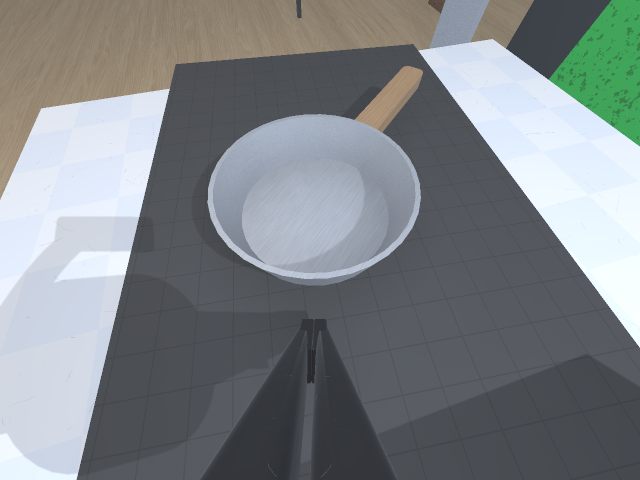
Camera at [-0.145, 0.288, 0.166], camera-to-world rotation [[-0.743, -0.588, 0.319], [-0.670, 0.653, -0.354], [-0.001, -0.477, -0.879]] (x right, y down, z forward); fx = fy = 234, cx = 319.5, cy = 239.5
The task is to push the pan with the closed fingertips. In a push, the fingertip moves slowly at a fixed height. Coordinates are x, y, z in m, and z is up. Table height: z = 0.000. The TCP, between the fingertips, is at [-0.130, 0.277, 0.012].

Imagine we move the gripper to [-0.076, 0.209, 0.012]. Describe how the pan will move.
It slides along with almost no turn.

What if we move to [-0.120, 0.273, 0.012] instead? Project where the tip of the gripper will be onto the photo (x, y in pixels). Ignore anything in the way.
[306, 316]
